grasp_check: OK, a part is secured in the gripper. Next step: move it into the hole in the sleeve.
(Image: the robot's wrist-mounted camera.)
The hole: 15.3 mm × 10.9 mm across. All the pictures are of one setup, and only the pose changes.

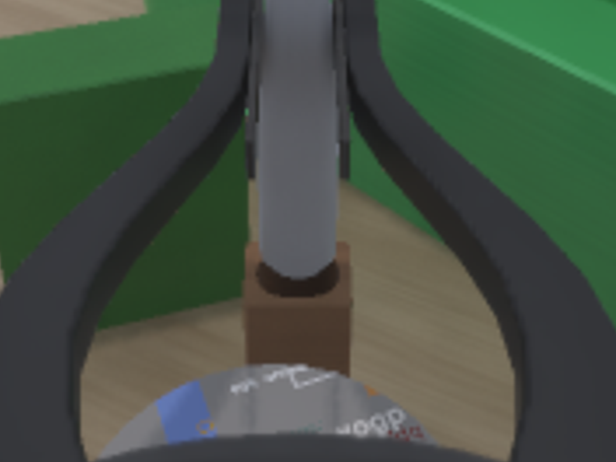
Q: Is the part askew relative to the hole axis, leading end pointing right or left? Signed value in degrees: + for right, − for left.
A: 0
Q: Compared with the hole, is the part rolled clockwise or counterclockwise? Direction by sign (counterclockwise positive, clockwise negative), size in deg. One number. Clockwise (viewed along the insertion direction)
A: 0
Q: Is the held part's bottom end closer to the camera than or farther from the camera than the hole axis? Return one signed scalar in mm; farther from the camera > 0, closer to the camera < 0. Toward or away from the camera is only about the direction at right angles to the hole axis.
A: 0
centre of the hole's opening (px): [297, 273]
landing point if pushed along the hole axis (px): [297, 273]

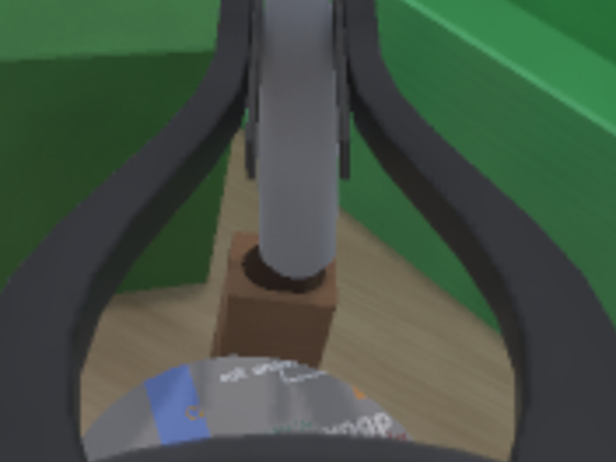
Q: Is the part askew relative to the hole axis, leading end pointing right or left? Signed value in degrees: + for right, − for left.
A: +9
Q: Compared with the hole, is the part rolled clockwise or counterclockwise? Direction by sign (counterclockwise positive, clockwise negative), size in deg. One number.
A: 0
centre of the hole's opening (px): [283, 268]
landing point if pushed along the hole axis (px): [296, 270]

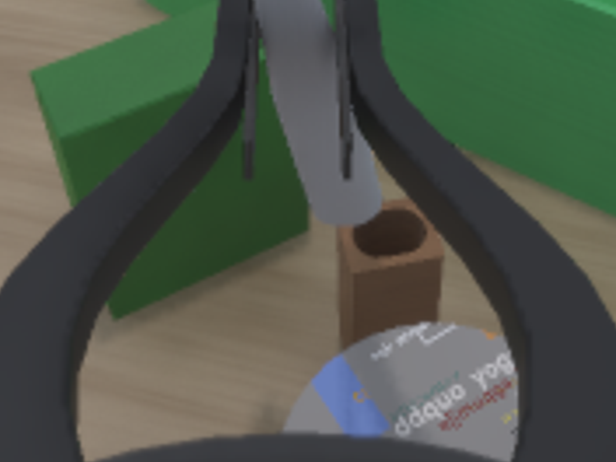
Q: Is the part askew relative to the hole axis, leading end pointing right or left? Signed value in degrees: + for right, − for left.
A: +8
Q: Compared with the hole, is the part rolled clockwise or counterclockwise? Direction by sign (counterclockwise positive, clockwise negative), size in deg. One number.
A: -12
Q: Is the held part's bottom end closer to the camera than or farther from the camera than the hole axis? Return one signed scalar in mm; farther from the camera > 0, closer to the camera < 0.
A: -6
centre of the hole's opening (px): [389, 232]
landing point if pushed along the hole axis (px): [350, 257]

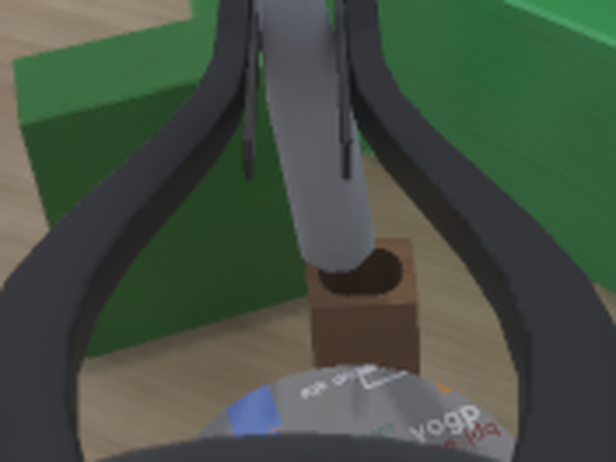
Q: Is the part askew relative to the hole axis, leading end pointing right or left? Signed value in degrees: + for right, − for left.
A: +5
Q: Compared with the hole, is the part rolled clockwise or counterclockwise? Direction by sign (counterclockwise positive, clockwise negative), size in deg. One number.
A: +2
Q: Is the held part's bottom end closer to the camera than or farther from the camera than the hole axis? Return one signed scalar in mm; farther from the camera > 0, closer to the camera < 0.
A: +2
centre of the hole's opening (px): [360, 271]
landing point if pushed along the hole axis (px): [340, 262]
